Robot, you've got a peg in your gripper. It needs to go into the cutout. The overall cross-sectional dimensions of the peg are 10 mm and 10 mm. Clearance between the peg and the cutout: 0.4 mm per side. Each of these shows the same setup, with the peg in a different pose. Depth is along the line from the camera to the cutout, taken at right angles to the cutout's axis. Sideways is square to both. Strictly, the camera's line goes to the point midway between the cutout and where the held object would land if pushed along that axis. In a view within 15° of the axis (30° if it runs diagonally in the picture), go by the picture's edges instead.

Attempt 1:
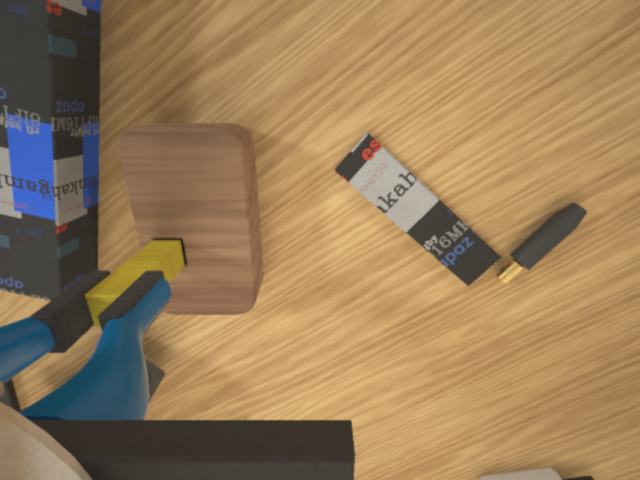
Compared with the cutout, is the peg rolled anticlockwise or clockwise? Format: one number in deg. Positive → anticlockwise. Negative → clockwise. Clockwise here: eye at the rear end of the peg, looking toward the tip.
0
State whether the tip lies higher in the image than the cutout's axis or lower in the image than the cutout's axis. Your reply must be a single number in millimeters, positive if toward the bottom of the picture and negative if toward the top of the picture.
0.0
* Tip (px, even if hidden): (169,252)

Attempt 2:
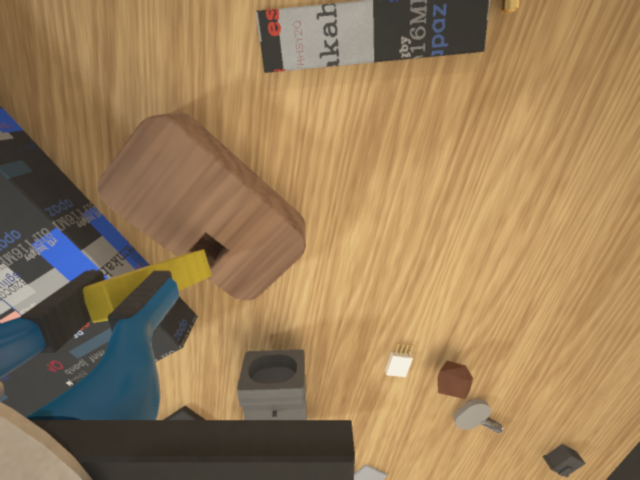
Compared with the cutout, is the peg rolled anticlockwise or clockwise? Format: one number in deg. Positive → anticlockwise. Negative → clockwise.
-27
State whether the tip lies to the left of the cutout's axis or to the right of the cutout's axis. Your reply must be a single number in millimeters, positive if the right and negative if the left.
-0.5
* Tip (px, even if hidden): (198,264)

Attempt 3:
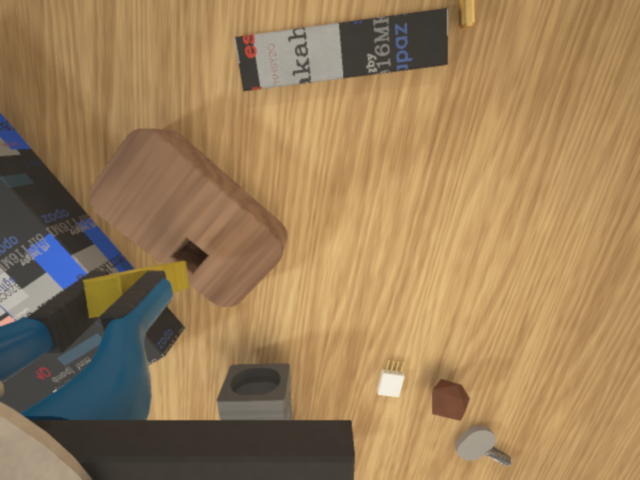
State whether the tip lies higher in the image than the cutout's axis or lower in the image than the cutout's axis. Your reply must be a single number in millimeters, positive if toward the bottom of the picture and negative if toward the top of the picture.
1.5
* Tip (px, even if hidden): (175,275)

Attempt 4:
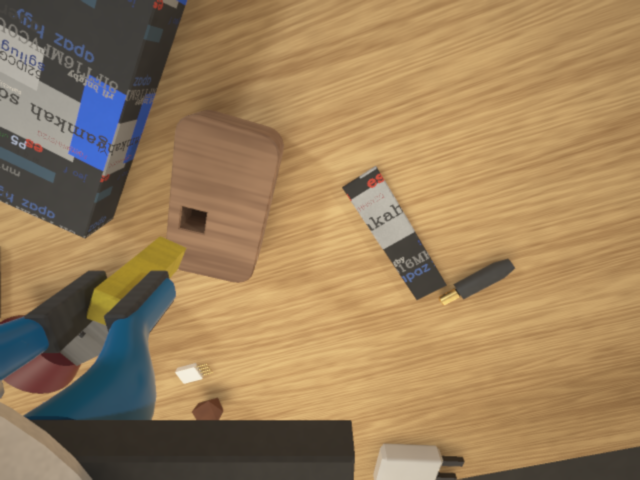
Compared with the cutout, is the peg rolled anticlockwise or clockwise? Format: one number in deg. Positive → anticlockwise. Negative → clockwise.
-12
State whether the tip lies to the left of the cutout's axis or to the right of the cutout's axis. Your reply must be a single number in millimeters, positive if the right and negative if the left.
1.0
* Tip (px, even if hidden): (169,252)

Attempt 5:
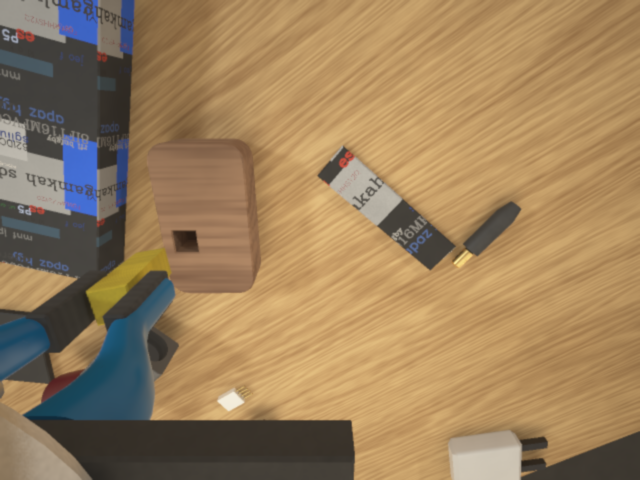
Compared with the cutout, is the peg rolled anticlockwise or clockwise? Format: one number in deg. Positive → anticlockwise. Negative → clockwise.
7
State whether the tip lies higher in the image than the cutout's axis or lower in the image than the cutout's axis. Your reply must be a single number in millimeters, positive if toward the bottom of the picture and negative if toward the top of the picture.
-2.6
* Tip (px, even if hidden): (154,262)

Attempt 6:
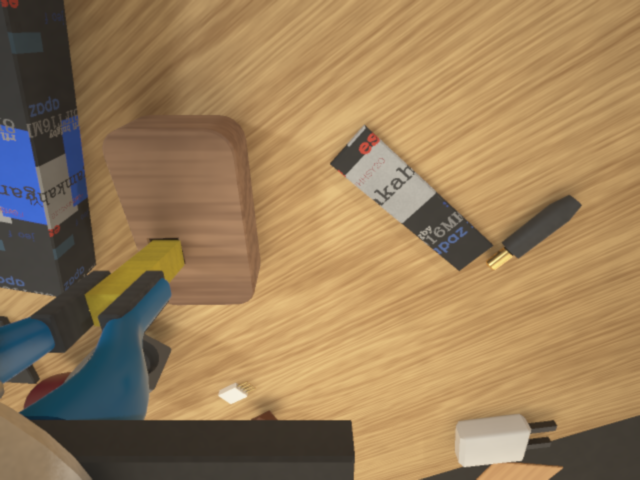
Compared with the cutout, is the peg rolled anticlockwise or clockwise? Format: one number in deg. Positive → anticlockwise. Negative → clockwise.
0
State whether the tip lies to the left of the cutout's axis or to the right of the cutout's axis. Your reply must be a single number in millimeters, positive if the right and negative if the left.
1.1
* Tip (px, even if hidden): (169,252)

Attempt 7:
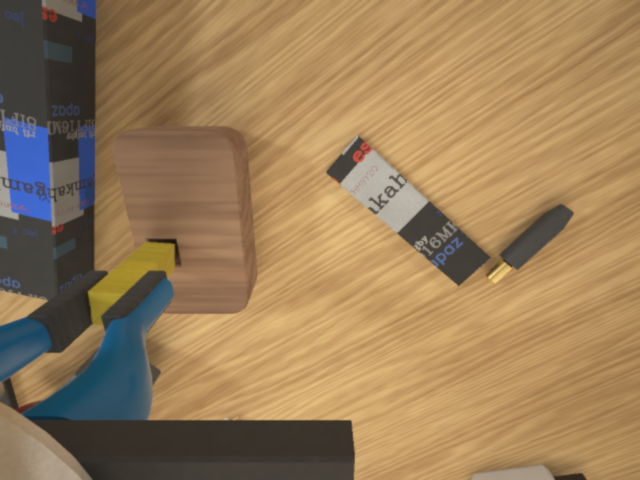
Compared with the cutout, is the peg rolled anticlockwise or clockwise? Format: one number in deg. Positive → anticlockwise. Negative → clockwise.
-7
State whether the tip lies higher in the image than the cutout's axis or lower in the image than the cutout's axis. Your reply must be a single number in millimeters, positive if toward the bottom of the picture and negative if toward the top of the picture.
-0.2
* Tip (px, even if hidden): (160,255)

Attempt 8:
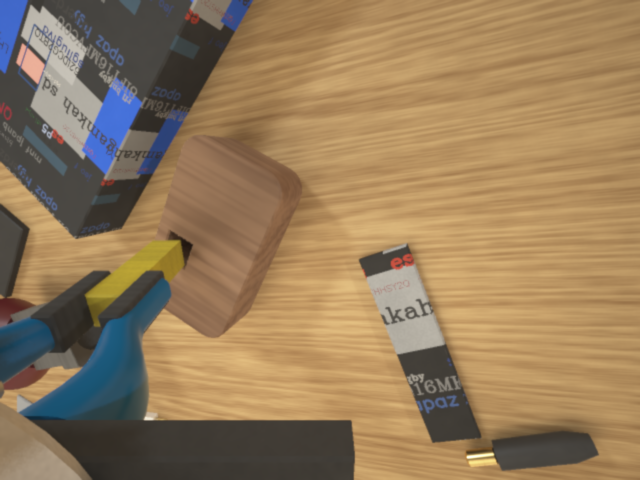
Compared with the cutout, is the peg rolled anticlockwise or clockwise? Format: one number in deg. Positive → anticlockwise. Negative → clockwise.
25
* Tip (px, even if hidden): (169,252)
